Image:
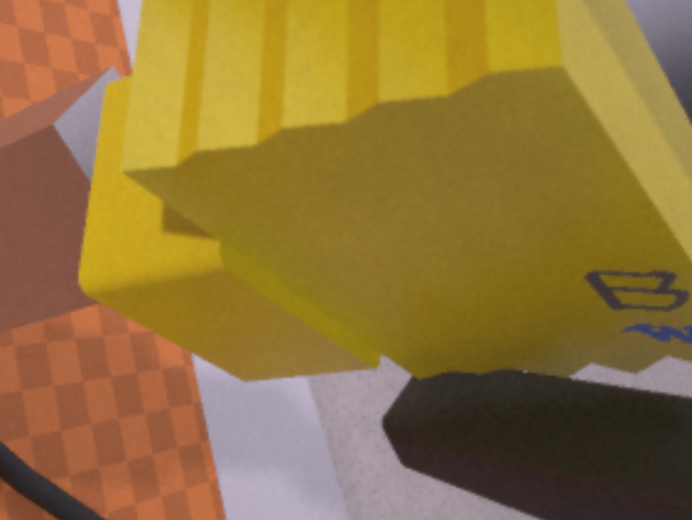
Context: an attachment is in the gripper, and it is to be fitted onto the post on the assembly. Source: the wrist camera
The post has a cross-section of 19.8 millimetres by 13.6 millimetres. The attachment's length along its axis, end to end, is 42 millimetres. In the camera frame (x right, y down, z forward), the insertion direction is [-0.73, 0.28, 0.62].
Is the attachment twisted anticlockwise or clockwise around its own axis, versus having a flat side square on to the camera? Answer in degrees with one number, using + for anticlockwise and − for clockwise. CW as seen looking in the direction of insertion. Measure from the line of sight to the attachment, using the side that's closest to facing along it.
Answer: -29.5
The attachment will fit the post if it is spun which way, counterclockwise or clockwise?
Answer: clockwise
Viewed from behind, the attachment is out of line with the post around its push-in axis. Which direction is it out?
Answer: Counterclockwise
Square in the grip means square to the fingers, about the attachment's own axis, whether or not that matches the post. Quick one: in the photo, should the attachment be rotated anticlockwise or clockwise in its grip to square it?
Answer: It should be rotated clockwise in its grip.
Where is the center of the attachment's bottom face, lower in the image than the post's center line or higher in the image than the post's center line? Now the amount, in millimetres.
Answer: Lower, 7.6 mm
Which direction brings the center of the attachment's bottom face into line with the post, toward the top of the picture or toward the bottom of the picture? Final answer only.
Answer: Up
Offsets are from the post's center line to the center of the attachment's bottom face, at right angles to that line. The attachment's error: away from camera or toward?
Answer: Toward the camera.
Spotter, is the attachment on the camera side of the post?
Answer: Yes
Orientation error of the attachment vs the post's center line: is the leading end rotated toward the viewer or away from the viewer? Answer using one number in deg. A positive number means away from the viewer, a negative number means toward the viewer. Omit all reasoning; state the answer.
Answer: -1.5
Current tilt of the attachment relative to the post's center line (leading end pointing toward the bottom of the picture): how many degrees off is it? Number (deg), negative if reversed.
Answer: -5.3
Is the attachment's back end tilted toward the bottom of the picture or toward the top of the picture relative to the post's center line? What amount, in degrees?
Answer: Down, 5.3°
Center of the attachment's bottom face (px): [179, 238]
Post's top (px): [135, 173]
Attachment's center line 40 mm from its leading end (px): [628, 144]
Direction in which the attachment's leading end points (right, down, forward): [-0.77, 0.20, 0.60]
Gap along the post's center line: 6.0 mm
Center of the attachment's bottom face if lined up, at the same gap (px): [179, 155]
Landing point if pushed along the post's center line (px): [133, 253]
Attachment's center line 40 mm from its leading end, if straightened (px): [609, 97]
